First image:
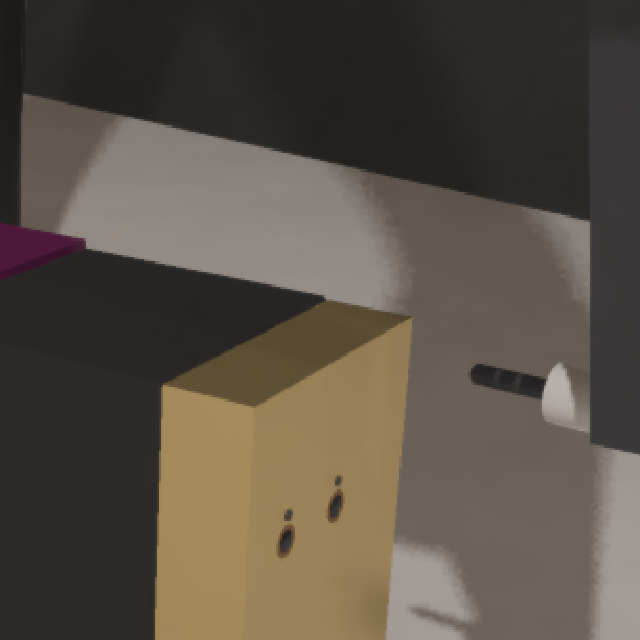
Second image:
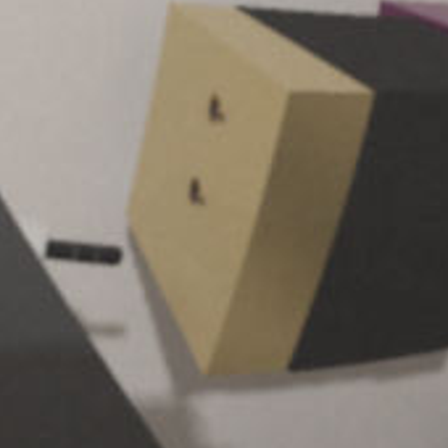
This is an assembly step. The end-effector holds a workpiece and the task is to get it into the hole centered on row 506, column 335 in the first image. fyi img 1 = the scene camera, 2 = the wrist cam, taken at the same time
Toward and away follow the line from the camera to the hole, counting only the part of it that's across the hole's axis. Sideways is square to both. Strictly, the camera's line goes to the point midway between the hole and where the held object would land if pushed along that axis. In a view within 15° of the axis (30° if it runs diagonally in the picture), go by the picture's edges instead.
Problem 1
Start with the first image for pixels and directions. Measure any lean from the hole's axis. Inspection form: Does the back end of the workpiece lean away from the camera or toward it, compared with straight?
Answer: The back end leans 4.1° toward the camera.

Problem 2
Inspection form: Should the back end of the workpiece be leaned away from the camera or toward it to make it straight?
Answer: The back end should be leaned 4.1° away from the camera.

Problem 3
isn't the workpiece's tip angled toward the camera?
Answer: no

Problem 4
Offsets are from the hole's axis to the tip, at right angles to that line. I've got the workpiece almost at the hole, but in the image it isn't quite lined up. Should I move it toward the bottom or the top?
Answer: bottom

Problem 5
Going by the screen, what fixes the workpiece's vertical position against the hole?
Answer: Bring it lower

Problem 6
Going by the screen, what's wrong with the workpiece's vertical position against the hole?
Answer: It's high

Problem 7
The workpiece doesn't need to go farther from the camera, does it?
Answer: Yes, it does.
